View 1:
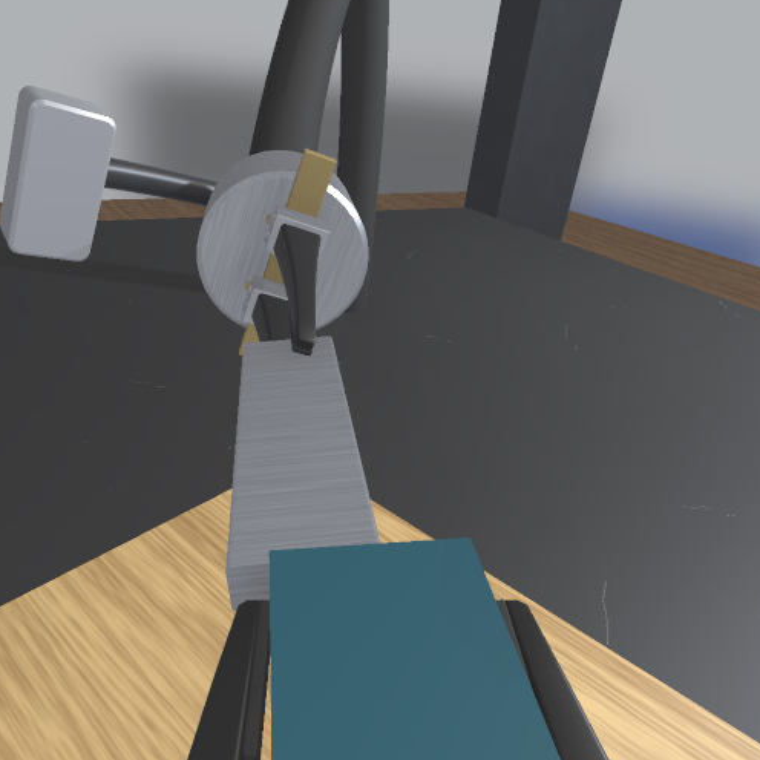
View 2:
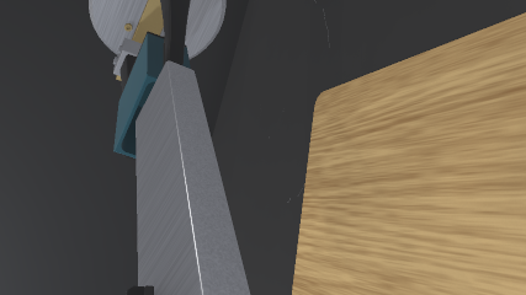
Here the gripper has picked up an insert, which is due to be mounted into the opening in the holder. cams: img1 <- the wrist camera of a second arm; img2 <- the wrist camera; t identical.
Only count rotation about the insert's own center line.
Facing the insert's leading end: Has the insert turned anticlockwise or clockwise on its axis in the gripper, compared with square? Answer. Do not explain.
Anticlockwise
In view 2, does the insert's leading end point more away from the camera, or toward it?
Away
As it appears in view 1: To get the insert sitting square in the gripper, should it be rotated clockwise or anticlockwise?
Clockwise
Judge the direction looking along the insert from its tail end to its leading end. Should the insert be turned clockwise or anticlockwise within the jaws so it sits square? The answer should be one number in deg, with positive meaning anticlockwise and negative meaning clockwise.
22.8
